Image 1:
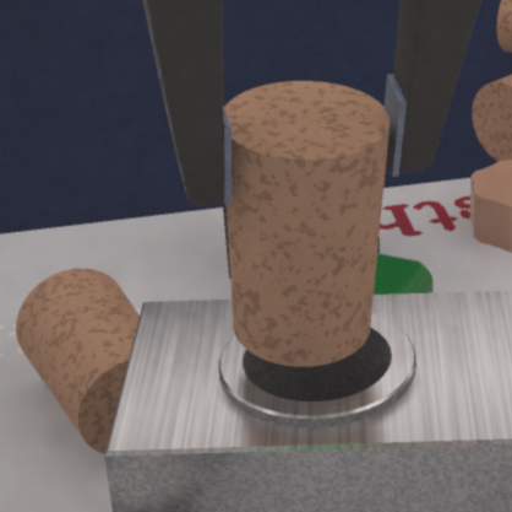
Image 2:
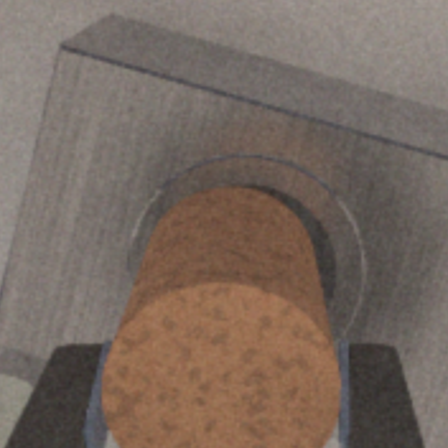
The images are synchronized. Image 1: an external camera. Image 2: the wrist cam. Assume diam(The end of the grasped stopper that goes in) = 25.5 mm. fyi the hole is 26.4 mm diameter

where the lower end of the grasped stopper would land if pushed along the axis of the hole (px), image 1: (303, 351)
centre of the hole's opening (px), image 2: (246, 272)
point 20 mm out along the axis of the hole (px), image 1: (311, 258)
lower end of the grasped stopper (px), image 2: (230, 267)
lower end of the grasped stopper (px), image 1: (302, 323)
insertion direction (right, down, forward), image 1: [0.03, 0.88, 0.47]

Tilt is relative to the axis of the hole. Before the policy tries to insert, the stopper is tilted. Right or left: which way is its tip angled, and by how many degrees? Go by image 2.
Left, 4 degrees

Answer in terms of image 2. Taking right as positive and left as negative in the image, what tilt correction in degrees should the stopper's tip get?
4°

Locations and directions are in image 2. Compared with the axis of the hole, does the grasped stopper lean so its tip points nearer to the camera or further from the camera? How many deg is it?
nearer, 4°

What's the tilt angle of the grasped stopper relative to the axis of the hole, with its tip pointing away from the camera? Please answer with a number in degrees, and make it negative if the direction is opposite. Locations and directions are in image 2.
-4
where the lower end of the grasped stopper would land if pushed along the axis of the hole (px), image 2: (233, 256)
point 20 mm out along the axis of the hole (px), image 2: (236, 315)

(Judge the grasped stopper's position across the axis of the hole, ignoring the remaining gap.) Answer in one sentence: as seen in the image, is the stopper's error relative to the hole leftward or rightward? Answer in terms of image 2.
Its error is leftward.
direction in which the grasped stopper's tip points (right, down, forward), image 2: [-0.04, -0.32, 0.95]
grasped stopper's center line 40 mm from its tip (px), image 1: (305, 121)
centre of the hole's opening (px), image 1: (317, 356)
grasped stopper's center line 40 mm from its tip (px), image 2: (222, 392)
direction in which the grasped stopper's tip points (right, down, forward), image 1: [-0.04, 0.85, 0.53]

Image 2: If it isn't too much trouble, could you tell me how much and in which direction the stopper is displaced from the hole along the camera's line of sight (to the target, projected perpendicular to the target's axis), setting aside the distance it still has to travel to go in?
1.9 mm toward the camera

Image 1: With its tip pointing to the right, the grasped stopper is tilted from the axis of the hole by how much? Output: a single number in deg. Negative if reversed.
-4
